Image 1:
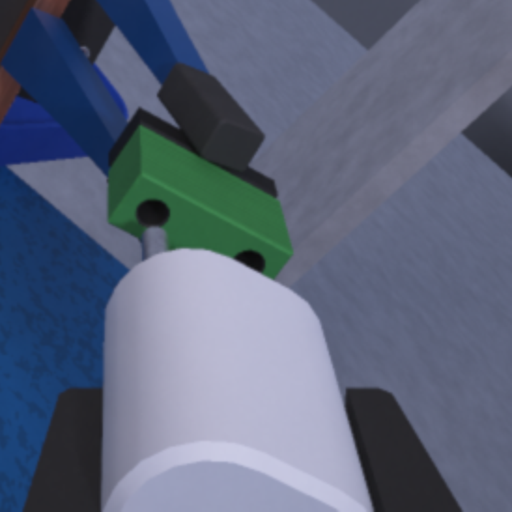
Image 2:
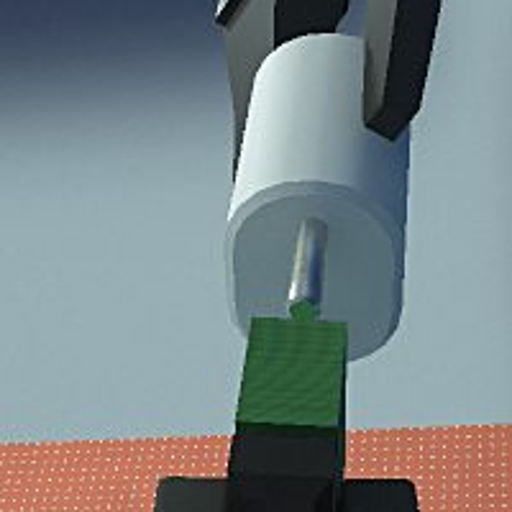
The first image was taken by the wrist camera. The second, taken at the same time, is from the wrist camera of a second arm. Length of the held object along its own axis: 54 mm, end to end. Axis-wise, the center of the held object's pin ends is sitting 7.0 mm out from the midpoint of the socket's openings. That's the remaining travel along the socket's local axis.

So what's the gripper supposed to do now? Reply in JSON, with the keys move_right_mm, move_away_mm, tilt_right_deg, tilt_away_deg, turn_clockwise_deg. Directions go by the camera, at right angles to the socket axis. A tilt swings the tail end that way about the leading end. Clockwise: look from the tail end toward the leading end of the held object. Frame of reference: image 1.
{"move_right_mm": -0.2, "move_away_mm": 0.2, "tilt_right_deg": 0, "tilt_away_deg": 0, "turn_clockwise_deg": 0}
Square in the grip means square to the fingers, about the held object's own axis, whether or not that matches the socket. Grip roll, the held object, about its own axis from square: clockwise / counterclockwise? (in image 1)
clockwise
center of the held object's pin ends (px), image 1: (205, 263)
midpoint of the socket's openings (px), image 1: (201, 239)
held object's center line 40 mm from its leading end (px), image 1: (230, 455)
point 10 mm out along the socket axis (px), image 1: (205, 275)
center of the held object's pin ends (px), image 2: (303, 367)
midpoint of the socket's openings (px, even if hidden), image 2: (300, 408)
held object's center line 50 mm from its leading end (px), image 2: (330, 136)
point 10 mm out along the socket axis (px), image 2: (307, 351)
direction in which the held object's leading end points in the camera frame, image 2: [-0.09, 0.61, -0.79]
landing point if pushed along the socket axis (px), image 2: (298, 408)
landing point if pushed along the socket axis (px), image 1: (201, 238)
